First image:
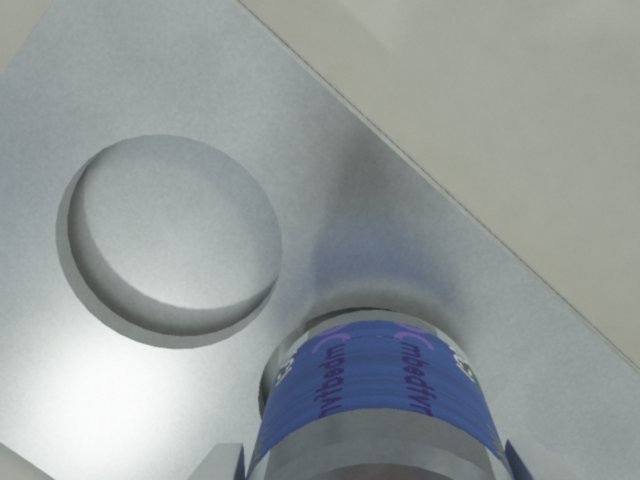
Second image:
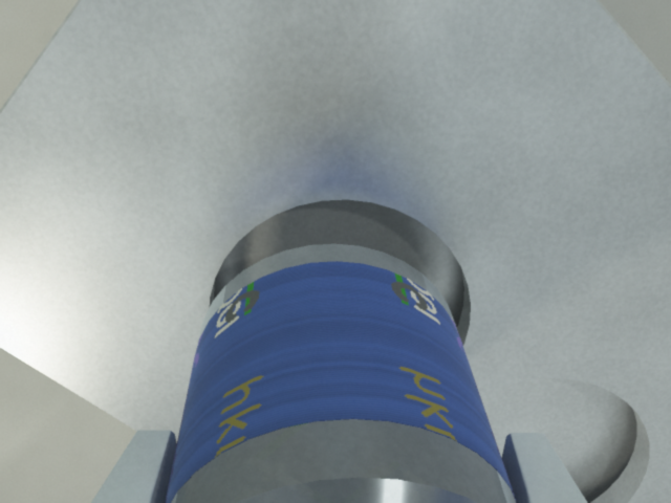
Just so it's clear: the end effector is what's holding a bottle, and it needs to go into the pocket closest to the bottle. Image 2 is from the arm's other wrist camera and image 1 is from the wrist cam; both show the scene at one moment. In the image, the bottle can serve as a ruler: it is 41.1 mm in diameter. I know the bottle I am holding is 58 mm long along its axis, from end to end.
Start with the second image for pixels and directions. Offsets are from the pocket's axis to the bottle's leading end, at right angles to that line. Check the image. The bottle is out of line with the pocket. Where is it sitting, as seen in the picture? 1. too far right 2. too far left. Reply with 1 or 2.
2
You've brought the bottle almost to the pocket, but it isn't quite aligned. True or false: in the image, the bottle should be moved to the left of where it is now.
False
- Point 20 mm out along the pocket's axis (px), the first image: (367, 467)
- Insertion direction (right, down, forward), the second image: [-0.02, -0.46, 0.89]
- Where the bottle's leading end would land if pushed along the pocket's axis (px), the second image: (327, 333)
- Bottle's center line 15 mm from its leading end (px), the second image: (332, 414)
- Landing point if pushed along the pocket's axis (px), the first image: (373, 391)
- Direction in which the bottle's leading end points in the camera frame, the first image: [0.06, -0.27, 0.96]
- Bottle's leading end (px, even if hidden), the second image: (328, 347)
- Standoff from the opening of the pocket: 4.1 mm
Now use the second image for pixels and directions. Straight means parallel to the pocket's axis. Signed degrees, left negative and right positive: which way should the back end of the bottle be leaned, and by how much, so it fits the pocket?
-2°
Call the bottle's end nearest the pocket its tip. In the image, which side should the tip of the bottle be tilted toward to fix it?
Right
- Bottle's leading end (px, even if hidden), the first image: (374, 403)
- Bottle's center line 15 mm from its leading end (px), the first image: (376, 447)
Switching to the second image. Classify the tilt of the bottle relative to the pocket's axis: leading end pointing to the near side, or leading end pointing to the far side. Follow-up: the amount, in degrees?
3° to the near side
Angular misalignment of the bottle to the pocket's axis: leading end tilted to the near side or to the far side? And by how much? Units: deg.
3° to the near side
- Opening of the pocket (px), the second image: (340, 320)
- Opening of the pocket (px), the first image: (363, 403)
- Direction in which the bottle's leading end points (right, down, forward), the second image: [-0.05, -0.51, 0.86]
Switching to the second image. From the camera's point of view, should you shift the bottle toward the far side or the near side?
The near side
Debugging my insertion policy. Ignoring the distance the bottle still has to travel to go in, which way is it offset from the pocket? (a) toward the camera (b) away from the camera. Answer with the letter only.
b
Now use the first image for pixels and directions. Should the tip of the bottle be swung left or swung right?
It should be swung left.
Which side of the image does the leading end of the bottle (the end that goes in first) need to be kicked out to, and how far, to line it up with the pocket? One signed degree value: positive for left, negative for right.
2°
